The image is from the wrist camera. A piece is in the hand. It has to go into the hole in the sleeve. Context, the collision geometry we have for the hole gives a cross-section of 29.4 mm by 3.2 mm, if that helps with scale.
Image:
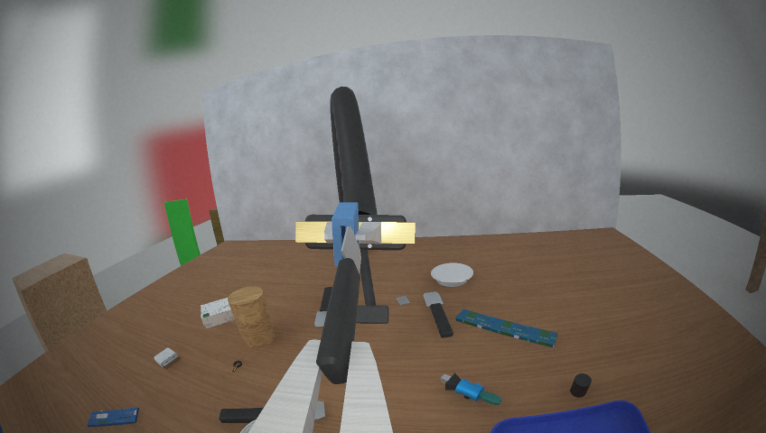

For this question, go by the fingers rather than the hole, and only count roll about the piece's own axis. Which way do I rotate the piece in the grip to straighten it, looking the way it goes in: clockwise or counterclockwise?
clockwise

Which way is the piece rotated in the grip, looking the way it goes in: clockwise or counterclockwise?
counterclockwise

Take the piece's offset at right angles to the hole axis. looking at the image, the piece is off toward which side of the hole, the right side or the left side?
the right side

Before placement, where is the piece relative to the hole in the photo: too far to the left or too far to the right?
It's too far to the right.

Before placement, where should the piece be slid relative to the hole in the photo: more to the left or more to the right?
It should be slid more to the left.

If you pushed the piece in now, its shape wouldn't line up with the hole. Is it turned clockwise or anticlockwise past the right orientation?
It's turned anticlockwise past it.

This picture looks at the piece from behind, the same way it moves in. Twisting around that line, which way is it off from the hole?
Counterclockwise.

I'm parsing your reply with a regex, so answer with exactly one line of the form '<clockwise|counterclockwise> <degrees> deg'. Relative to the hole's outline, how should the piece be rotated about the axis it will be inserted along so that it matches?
clockwise 18.1 deg

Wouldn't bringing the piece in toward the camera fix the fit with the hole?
No

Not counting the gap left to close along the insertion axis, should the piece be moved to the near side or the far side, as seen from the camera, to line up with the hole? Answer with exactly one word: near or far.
far

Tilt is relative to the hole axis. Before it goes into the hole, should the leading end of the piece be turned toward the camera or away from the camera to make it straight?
away

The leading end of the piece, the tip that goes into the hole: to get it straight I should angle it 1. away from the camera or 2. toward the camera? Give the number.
1
